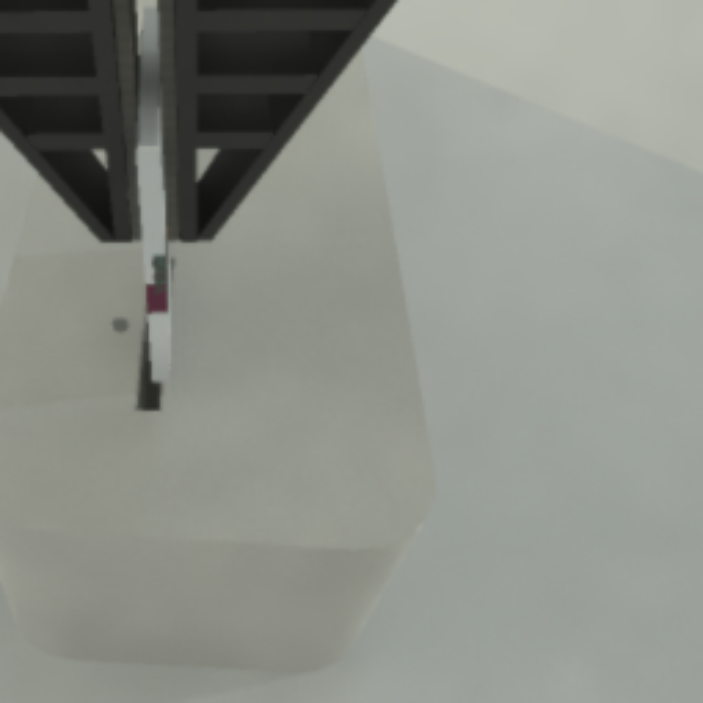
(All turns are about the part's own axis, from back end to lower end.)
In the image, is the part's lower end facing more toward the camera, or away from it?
Away
